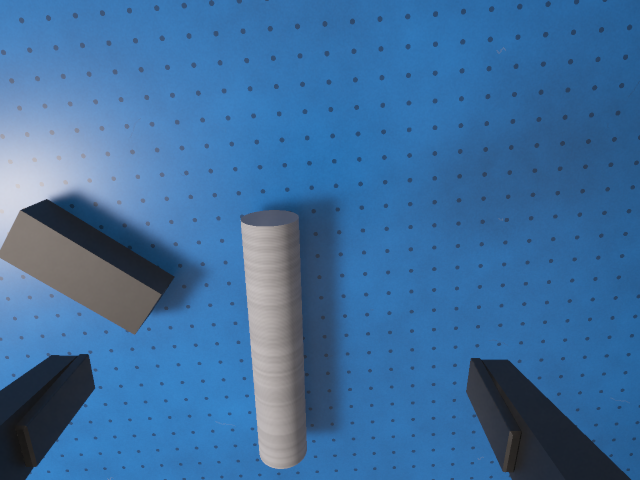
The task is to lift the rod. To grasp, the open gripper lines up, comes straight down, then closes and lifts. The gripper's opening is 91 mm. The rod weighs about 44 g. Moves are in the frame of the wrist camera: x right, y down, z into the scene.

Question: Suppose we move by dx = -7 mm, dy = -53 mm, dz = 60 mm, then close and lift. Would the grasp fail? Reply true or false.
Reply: true

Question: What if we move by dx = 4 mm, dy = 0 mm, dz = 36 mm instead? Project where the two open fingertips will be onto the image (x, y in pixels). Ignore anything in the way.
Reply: (163, 337) and (443, 340)
